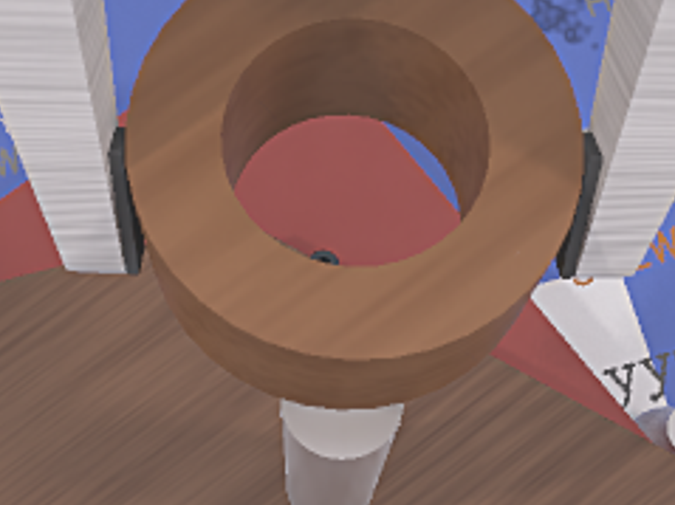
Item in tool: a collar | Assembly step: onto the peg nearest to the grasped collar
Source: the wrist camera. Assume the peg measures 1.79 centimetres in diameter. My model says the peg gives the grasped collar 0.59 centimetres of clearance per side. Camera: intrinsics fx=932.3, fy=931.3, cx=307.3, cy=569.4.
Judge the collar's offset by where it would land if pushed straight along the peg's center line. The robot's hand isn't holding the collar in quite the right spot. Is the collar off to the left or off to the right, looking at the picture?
It's off to the left.

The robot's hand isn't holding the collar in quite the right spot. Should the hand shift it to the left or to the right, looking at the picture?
It should shift it to the right.

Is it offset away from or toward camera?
Away
